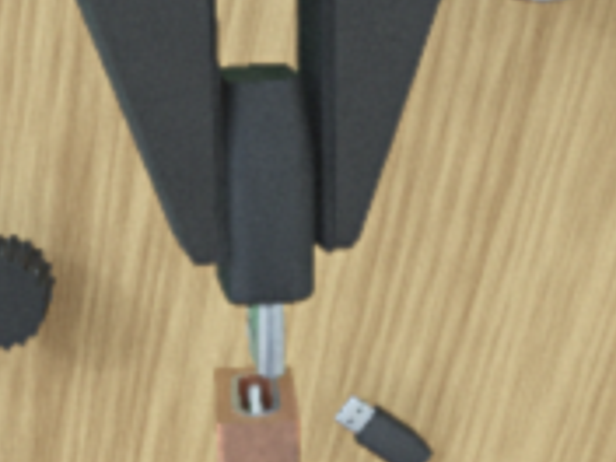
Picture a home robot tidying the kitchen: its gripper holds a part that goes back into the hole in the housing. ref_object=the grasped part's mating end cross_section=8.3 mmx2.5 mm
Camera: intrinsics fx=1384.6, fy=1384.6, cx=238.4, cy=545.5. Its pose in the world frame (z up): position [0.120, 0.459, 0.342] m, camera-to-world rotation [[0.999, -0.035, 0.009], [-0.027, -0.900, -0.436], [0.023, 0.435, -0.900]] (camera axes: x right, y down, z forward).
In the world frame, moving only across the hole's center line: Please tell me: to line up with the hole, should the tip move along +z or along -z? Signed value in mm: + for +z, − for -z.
+3
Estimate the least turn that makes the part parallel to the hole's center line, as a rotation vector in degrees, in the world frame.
[0, 0, -1]
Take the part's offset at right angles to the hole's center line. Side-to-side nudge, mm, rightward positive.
-1 mm
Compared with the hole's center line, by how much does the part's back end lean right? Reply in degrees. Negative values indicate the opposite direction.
-1
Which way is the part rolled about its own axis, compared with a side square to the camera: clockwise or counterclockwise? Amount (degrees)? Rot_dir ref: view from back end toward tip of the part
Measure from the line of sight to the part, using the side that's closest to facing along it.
Counterclockwise, 9°
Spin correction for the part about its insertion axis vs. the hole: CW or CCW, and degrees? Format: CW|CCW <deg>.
CW 7
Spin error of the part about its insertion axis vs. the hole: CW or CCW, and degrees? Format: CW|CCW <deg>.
CCW 7
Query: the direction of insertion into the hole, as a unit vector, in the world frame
[0.00, -1.00, -0.06]
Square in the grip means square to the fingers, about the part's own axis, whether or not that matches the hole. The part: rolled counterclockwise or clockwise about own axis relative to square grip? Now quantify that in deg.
Clockwise, 6°
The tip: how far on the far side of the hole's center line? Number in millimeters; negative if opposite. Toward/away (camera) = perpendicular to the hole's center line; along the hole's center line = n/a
+4
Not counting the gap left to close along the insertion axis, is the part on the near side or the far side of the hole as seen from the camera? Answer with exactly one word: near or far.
far
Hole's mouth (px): (255, 393)
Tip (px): (266, 361)
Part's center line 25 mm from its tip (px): (258, 76)
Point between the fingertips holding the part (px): (264, 247)
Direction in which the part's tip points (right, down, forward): [0.04, 0.87, 0.49]
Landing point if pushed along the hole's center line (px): (266, 378)
